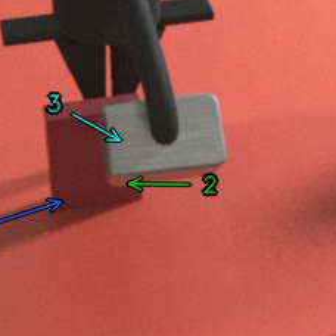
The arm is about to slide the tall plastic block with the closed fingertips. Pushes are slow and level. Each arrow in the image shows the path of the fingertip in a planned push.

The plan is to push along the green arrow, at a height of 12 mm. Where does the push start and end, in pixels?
From (189, 184) to (129, 183)

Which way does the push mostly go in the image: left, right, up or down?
left

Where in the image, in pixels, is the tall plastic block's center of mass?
(94, 154)

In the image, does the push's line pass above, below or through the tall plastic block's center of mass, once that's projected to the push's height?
Through it

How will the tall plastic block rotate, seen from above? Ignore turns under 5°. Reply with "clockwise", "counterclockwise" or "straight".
straight
